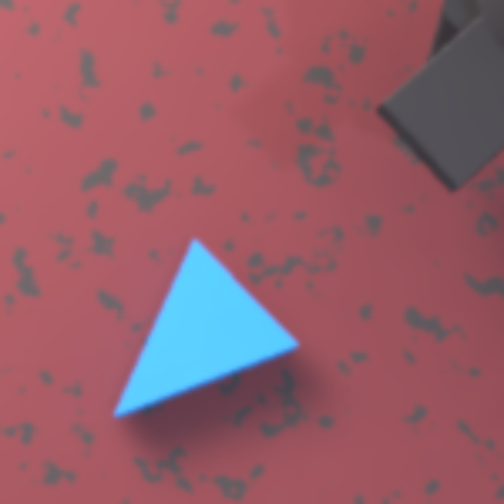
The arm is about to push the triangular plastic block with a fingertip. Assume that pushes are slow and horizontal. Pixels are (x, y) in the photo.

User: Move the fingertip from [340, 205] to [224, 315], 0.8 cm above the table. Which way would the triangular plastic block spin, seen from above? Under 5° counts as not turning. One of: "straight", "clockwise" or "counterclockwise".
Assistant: straight
